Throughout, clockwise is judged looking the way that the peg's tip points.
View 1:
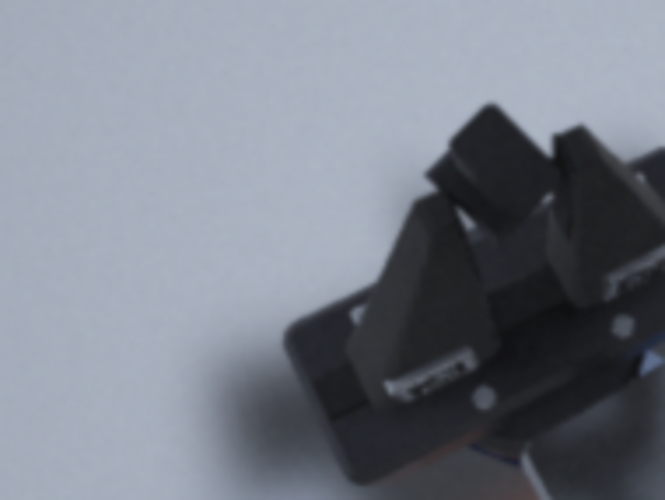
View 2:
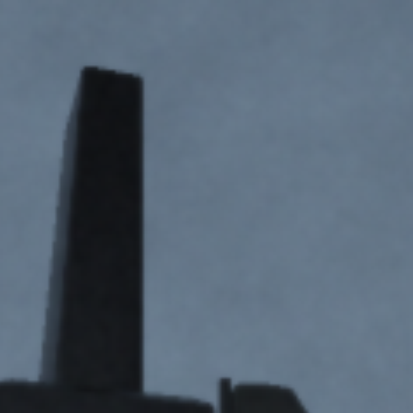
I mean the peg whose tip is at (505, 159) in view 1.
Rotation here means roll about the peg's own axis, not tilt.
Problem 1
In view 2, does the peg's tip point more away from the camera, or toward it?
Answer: Away
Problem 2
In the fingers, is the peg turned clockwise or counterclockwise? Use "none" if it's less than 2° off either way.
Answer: Clockwise
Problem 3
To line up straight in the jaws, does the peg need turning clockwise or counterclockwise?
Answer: Counterclockwise
